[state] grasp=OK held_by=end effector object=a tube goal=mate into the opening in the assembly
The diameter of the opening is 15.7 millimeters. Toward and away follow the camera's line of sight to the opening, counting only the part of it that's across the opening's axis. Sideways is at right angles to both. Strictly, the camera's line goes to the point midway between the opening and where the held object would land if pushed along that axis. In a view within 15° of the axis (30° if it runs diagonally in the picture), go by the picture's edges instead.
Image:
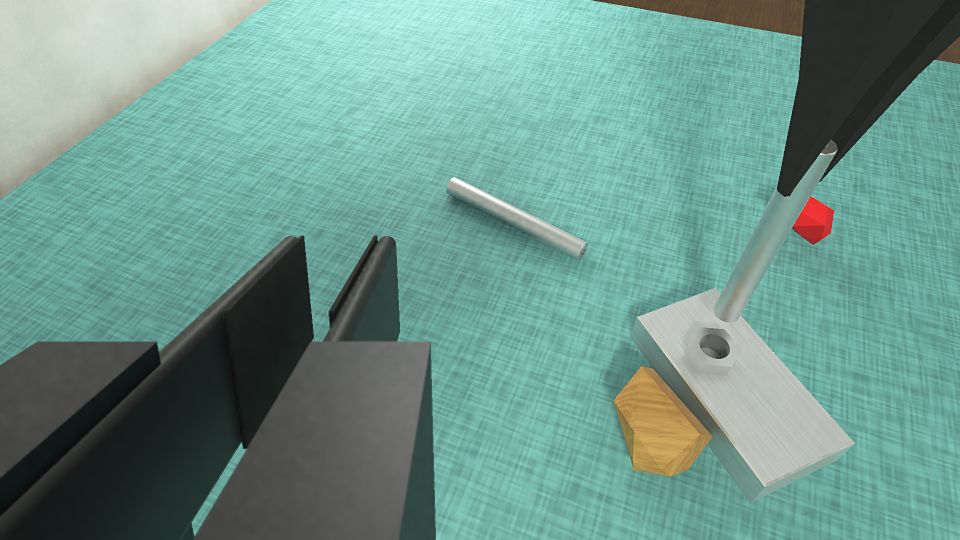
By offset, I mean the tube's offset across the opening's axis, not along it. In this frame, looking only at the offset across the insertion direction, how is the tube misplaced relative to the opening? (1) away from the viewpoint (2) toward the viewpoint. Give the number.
1
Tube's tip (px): (726, 312)
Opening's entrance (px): (714, 346)
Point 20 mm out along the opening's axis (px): (726, 324)
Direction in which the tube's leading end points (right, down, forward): [-0.02, 0.65, 0.76]
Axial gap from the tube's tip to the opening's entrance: 10.9 mm
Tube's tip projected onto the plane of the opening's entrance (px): (720, 324)
